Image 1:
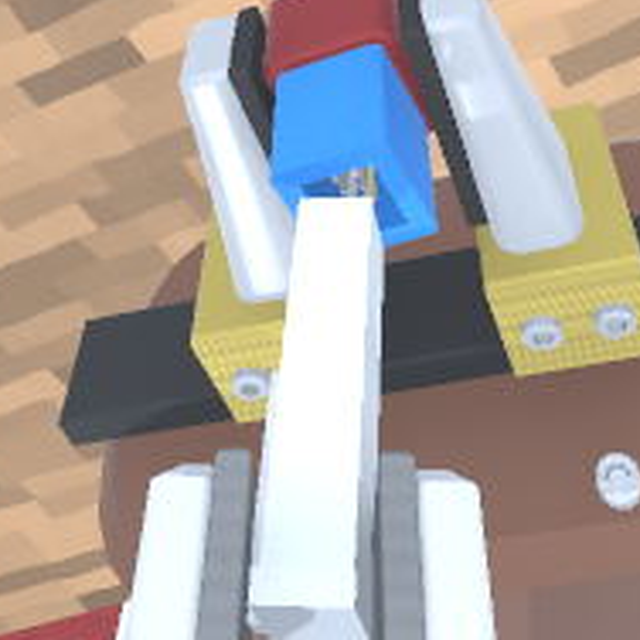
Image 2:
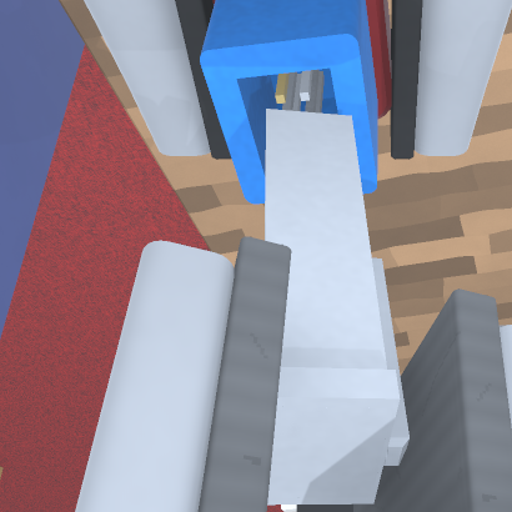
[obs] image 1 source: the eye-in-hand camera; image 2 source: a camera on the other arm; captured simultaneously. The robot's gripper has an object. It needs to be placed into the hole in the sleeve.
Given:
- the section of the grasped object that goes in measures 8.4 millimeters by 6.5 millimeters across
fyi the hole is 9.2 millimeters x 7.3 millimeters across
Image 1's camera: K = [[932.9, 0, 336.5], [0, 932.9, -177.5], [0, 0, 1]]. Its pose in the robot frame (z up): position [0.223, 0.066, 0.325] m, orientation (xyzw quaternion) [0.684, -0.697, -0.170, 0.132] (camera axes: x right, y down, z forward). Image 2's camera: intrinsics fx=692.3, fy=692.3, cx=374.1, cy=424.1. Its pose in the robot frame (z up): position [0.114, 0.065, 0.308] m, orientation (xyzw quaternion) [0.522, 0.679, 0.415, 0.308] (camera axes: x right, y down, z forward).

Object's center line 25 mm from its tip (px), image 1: (320, 550)
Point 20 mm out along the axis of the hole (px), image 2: (274, 309)

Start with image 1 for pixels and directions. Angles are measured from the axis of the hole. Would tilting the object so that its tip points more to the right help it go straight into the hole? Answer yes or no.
no

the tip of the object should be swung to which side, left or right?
left

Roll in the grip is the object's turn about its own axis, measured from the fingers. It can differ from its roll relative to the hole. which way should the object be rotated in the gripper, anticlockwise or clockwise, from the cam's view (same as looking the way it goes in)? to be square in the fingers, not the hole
clockwise

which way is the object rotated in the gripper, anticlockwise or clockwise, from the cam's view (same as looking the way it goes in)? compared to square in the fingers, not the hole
anticlockwise

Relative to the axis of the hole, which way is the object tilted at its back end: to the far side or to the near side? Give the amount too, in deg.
Far side, 5°
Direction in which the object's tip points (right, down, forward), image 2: [-0.09, -0.79, 0.61]
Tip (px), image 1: (342, 222)
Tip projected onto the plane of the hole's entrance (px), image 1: (342, 198)
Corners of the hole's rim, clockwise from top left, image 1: (300, 186), (371, 164), (408, 223), (339, 243)
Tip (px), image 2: (306, 160)
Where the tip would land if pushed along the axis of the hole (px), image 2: (307, 142)
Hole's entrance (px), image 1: (355, 205)

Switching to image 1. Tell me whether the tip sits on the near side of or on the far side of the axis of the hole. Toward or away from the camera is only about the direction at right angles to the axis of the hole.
Near side

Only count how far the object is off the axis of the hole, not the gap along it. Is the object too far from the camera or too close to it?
Too close to the camera, by 1 mm.
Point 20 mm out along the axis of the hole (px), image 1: (360, 428)
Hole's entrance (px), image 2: (295, 128)

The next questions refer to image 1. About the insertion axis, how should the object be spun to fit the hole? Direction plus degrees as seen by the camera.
CCW 15°

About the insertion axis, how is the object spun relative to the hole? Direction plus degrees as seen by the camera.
CW 15°
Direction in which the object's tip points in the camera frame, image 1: [0.07, -0.58, 0.81]
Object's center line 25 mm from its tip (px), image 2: (319, 394)
